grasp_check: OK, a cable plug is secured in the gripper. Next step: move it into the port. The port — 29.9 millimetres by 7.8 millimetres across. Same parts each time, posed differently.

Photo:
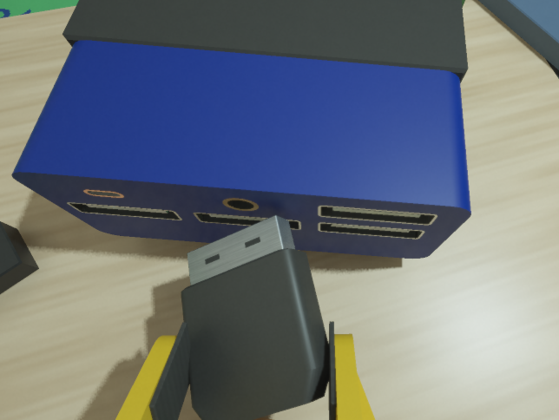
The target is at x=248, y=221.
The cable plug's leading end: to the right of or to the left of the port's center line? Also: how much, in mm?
Left, 2.4 mm
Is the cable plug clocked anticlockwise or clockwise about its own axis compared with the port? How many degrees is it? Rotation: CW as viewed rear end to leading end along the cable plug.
Anticlockwise, 26 degrees
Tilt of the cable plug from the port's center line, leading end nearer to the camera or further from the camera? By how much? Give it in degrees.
Further, 5 degrees
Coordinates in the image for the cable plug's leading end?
x=237, y=236
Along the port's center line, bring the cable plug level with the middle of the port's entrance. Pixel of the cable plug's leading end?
x=241, y=214

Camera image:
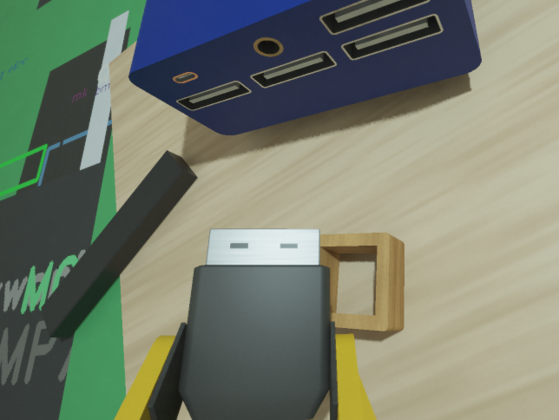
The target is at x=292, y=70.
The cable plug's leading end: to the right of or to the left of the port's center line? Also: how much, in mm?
Left, 5.2 mm
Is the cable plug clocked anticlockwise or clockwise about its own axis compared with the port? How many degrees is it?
Clockwise, 30 degrees
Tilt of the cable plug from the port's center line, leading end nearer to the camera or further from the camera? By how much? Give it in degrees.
0 degrees
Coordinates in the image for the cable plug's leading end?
x=266, y=231
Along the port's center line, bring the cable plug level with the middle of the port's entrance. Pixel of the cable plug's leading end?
x=277, y=55

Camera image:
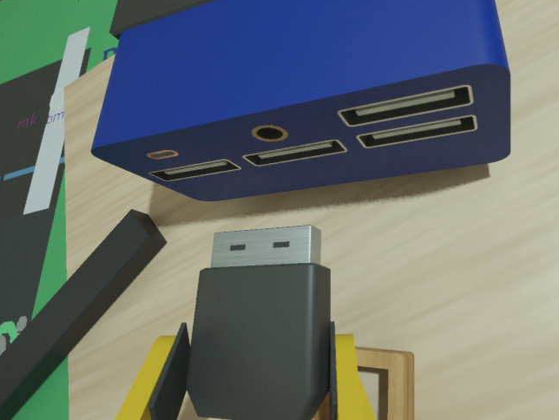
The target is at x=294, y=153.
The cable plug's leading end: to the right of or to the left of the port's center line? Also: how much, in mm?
Left, 6.5 mm
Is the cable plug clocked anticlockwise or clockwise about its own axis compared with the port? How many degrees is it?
Clockwise, 1 degree
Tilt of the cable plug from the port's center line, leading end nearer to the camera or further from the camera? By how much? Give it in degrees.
Nearer, 1 degree
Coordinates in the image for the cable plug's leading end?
x=267, y=231
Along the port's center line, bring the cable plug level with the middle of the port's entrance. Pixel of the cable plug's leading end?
x=271, y=152

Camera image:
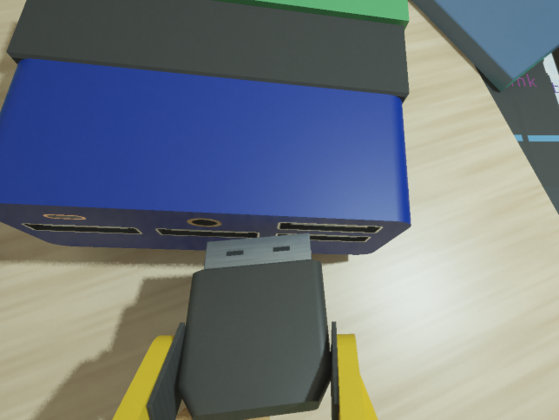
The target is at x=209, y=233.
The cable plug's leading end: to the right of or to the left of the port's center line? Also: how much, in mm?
Right, 15.2 mm
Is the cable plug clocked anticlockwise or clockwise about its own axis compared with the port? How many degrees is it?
Anticlockwise, 8 degrees
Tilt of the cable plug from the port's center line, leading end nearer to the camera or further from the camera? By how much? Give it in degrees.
Further, 21 degrees
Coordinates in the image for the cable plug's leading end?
x=260, y=243
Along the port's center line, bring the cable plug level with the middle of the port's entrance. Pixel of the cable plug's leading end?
x=261, y=227

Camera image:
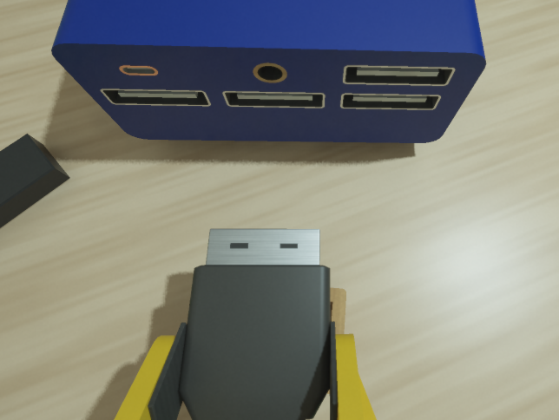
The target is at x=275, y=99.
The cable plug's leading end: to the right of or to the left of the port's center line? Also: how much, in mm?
0.0 mm
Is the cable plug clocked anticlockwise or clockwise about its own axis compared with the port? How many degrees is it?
0 degrees
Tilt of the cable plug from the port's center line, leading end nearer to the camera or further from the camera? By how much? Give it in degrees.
0 degrees
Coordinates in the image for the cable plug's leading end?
x=266, y=231
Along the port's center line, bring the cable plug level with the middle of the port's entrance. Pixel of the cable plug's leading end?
x=275, y=99
